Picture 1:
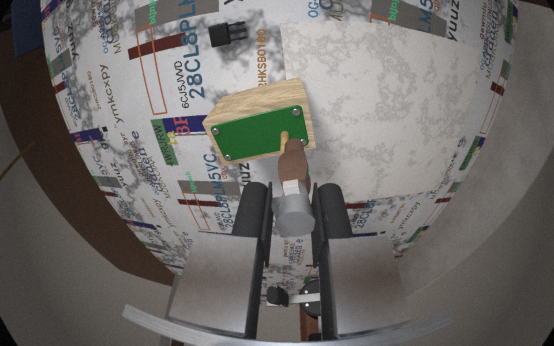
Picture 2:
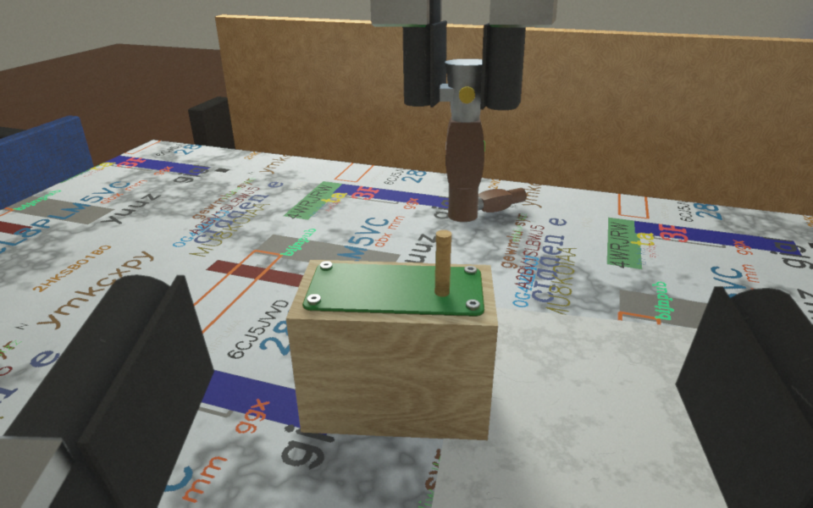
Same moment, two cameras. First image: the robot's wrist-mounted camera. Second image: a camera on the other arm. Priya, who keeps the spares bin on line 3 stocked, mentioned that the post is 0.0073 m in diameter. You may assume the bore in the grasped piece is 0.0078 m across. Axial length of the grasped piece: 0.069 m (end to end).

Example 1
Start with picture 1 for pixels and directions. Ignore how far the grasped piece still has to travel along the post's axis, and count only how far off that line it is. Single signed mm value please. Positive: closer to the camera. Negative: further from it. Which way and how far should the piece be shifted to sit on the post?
-10.4

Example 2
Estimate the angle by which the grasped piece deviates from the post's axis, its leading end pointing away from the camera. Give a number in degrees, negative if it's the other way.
4

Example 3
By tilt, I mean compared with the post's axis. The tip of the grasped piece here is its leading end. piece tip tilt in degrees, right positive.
2

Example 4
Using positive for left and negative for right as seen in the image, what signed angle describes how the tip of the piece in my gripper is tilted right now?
-2°
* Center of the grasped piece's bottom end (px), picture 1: (294, 146)
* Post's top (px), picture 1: (285, 155)
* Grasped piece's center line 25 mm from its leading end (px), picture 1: (294, 166)
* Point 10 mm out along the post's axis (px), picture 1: (285, 163)
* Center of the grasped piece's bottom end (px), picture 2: (462, 216)
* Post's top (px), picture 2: (443, 233)
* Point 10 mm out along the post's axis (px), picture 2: (444, 213)
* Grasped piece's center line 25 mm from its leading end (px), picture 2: (464, 164)
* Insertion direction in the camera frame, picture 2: [0.01, 0.87, 0.49]
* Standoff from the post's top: 4.3 mm
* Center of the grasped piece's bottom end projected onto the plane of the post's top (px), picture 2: (462, 224)
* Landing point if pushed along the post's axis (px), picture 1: (293, 143)
